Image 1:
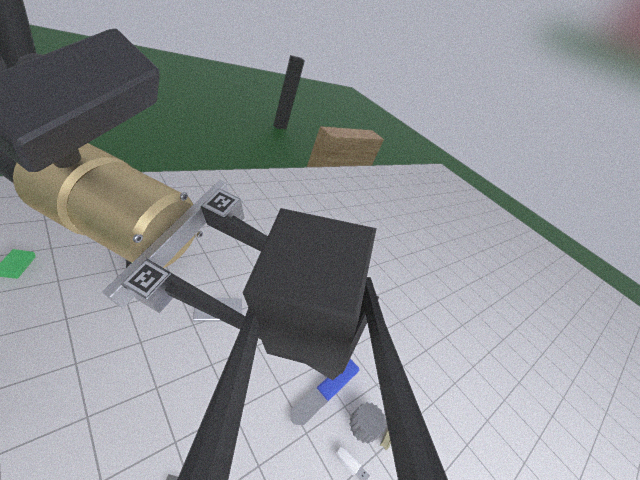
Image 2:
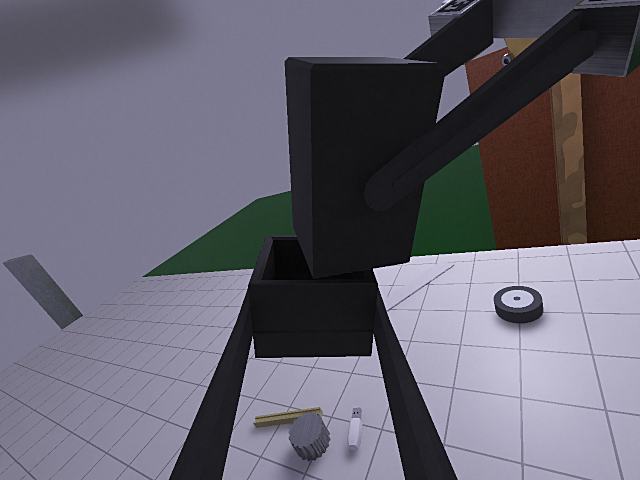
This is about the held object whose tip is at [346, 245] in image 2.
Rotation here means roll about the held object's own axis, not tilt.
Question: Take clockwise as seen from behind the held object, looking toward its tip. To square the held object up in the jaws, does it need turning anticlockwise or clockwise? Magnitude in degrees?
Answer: 14.8° anticlockwise
